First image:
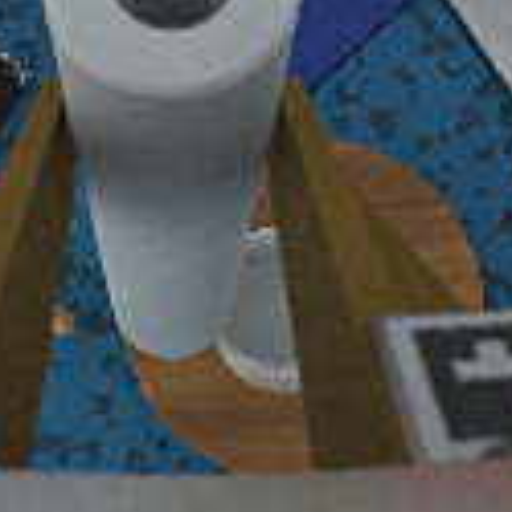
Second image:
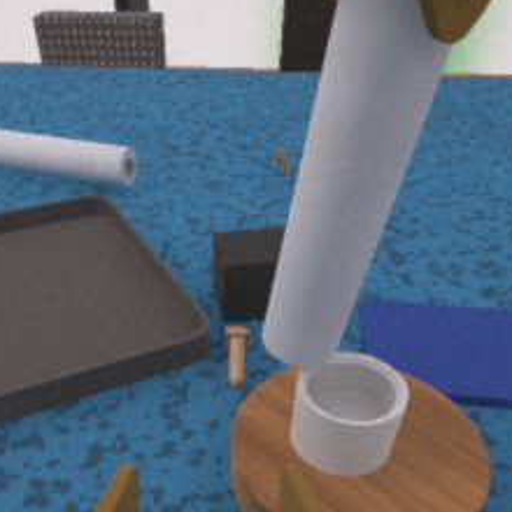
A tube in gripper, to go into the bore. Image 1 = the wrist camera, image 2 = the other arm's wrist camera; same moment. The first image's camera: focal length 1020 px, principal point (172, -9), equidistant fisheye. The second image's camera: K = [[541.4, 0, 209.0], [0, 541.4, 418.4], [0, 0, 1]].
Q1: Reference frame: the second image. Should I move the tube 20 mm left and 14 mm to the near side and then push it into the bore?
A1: No. That move goes the wrong way. Swing the tube's back end 7 degrees left and 4 degrees to the far side, pivoting on its bottom. Shift the tube 20 mm right and 14 mm to the near side. Then guide it straight in.
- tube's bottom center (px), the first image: (172, 302)
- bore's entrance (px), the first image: (281, 300)
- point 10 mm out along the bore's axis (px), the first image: (279, 291)
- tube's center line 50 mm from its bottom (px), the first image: (172, 236)
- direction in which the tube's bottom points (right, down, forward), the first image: [0.00, 0.52, 0.85]
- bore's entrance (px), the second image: (352, 386)
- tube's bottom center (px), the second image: (299, 340)
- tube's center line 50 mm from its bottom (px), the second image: (340, 204)
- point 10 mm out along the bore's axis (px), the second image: (357, 362)
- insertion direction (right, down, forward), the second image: [0.01, 0.71, 0.71]
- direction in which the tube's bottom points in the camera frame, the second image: [-0.10, 0.63, 0.77]
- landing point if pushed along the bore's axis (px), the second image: (297, 351)
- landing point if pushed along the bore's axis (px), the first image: (175, 307)

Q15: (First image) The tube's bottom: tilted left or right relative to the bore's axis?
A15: left

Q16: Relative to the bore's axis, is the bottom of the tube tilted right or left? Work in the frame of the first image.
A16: left
